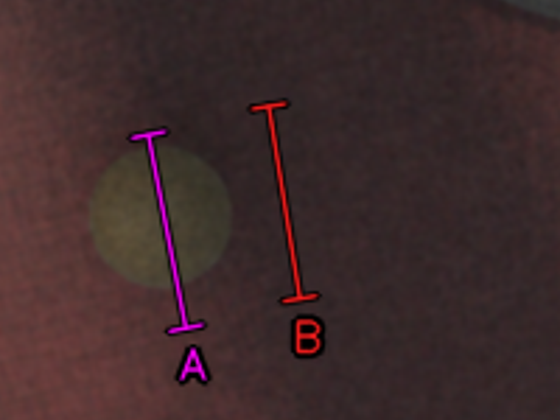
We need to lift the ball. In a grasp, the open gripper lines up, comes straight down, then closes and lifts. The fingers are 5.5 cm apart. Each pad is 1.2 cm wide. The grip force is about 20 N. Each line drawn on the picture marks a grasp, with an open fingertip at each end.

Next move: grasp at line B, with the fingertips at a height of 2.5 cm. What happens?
The fingers miss it, and close on air.
